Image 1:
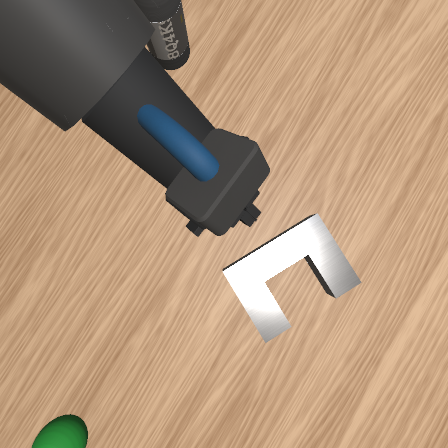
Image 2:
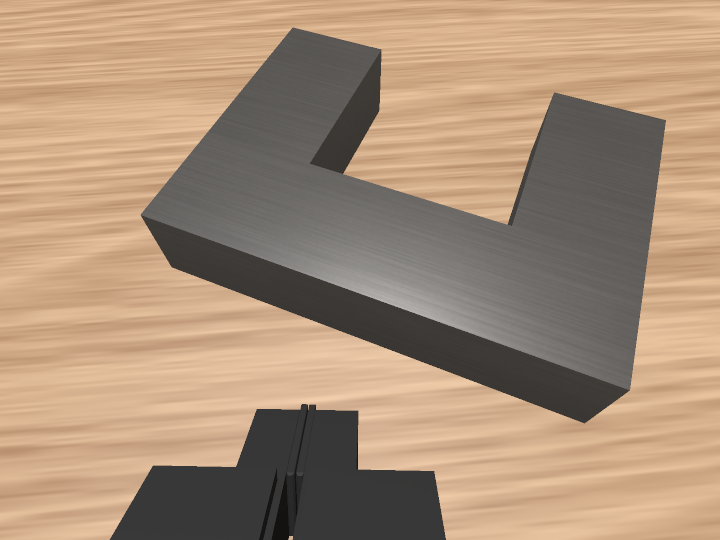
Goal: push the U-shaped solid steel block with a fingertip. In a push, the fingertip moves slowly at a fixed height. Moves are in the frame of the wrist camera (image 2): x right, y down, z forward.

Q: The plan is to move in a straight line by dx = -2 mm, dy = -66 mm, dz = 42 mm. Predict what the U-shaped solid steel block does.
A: It slides, and turns clockwise by about 35° (seen from above).

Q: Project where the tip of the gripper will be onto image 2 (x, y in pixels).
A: [318, 130]

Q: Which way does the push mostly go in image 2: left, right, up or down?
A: up

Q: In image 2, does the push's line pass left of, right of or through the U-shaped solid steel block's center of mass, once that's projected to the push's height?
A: Left of it
